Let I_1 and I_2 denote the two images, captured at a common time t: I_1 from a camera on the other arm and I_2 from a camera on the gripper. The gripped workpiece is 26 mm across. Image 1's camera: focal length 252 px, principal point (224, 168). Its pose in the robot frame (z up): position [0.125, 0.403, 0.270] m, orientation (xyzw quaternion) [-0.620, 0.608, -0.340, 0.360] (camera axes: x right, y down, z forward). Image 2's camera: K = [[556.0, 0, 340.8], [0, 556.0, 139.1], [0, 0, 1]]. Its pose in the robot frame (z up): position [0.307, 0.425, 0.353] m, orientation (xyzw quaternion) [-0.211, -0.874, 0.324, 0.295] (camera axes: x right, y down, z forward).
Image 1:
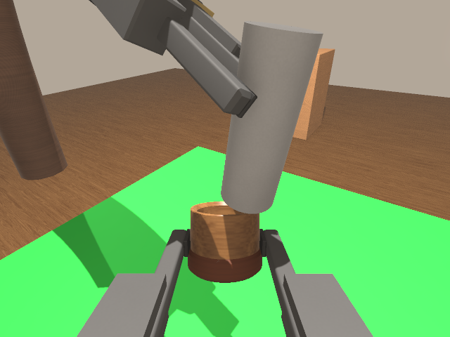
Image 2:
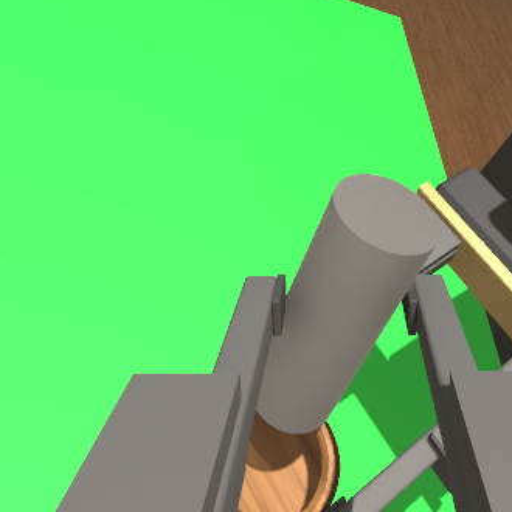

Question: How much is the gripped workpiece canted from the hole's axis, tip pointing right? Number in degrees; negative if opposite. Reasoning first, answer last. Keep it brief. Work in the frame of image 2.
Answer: Tip at (292, 389)
50 mm back along its center line: (352, 276)
If it were straight, that would be at (273, 355)
The difference has a component of 75.0 px right
At about 4.33 px/mm, that's 75.0 / 4.33 = 17.3 mm
Its rear end leans asin(17.3 / 50) = 20° that way, so its tip points left
Final answer: -20

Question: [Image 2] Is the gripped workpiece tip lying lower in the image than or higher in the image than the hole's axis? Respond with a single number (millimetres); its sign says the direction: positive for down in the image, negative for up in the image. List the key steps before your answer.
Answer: Tip at (292, 389), hole at (268, 463)
Gap along the axis ≈ 9.5 mm
Pushed straight in, it lands at (295, 393)
Its miss has a component of 69.6 px up in the image
Scale that way ≈ 3.77 px/mm
Offset = 69.6 / 3.77 = 18.5 mm
Final answer: -18.5

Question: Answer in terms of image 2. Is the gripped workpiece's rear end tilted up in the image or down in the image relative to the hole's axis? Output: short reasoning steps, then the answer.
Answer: Tip at (292, 389)
50 mm back along its center line: (352, 276)
If it were straight, that would be at (273, 355)
The difference has a component of 86.4 px up in the image
At about 4.39 px/mm, that's 86.4 / 4.39 = 19.7 mm
Its rear end leans asin(19.7 / 50) = 23° that way, so its tip points down in the image
Final answer: up

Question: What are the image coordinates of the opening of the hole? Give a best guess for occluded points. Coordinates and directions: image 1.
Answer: (224, 207)

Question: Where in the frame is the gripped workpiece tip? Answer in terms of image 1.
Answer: (247, 194)

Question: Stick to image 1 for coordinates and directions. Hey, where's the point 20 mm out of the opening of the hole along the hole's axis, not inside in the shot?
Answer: (224, 171)

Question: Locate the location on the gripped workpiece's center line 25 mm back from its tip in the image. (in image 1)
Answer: (256, 150)

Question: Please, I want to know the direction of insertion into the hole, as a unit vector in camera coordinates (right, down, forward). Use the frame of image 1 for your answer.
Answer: [0.00, 1.00, 0.05]

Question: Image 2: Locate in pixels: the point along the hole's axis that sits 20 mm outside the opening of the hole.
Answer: (258, 460)

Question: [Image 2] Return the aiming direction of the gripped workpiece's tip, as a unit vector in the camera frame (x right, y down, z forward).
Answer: [-0.34, 0.79, 0.52]

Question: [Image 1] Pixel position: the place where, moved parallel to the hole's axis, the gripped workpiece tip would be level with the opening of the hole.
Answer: (247, 214)

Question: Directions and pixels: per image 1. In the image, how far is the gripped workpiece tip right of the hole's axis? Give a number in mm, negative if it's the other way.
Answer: 11.5

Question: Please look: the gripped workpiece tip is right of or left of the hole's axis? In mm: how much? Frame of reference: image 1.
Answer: 11.5 mm right
